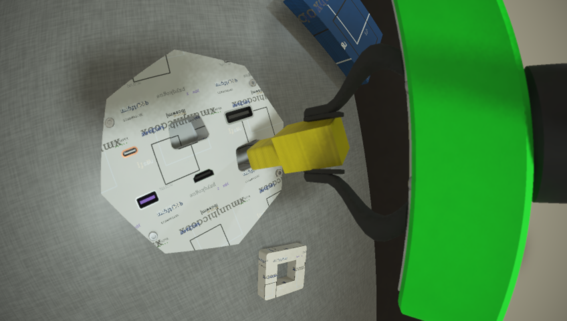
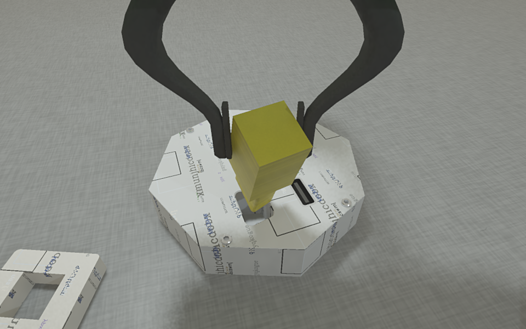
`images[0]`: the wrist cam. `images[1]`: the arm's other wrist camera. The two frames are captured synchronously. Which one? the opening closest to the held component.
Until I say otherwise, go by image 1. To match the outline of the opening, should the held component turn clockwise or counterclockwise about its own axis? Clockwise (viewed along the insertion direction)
Clockwise
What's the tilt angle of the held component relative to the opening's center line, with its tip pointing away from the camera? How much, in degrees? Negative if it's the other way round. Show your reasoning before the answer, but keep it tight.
If it were straight, the held component would be seen about 33° from end-on
It's seen about 54° from end-on
Its rear end leans 54 - 33 = 21° farther from the camera, so its tip points closer to the camera
So: -21
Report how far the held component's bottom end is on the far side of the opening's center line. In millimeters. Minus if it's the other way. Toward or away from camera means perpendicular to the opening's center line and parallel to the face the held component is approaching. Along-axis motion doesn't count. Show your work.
Image 1: tip at [256, 154], opening at [251, 154]
Image 2: tip at [254, 190], opening at [254, 204]
Let g be the gap along the axis, d the offset away from image 1's camera, and s the offset downward in image 1
s ≈ -0.2 mm
In image 1 it looks 3.4 mm out along the axis: 0.52 g + 0.85 d = 3.4
In image 2 it looks 7.7 mm out along the axis: 0.65 g - 0.76 d = 7.7
Solving: g = 9.6 mm, d = -1.9 mm
So: -1.9
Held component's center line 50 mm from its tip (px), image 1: [327, 140]
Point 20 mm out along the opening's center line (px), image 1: [268, 153]
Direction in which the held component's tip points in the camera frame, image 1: [-0.85, 0.15, 0.51]
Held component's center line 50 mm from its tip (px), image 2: [268, 142]
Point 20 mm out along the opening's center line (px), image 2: [253, 179]
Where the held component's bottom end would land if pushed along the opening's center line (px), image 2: [254, 202]
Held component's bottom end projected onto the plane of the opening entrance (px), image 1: [249, 154]
